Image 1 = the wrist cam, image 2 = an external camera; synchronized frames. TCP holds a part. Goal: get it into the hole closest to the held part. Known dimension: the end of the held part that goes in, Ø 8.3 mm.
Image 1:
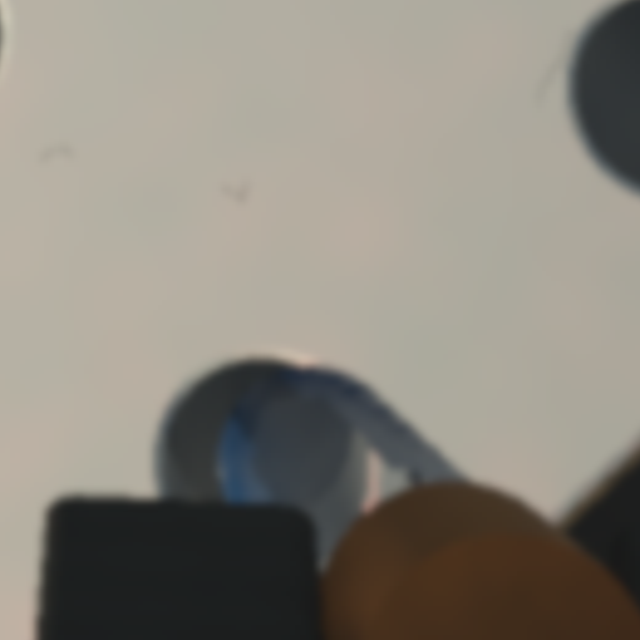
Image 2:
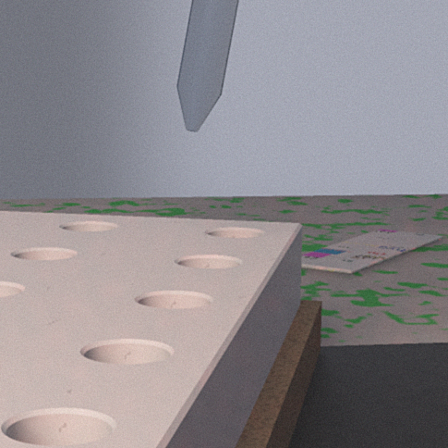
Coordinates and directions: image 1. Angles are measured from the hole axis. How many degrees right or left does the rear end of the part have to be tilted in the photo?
9° left.

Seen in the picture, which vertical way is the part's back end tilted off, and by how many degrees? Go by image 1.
Down, 5°

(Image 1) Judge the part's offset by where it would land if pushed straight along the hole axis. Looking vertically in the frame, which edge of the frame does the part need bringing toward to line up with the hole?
The bottom edge

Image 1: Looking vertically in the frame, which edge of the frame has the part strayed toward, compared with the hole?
The top edge
